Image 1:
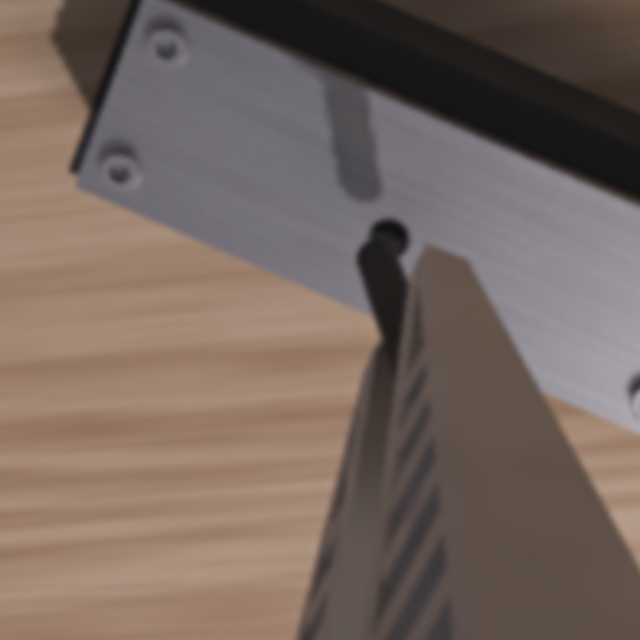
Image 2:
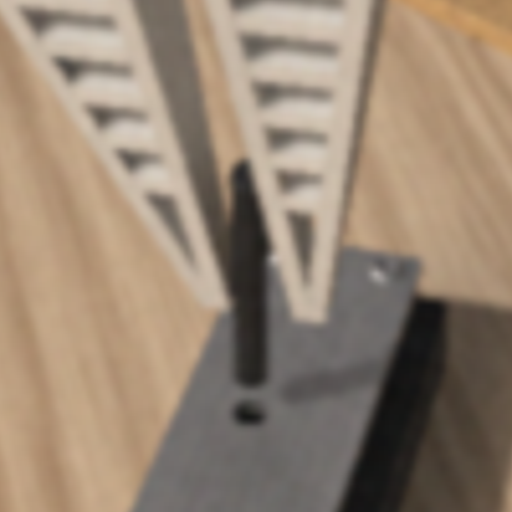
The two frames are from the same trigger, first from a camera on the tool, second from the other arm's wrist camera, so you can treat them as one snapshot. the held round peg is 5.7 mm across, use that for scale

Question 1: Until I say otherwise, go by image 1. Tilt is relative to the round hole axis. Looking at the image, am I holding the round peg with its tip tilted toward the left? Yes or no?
Yes

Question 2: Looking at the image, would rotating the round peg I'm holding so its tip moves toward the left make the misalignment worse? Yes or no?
Yes

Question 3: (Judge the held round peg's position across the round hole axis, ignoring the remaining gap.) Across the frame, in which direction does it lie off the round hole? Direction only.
left
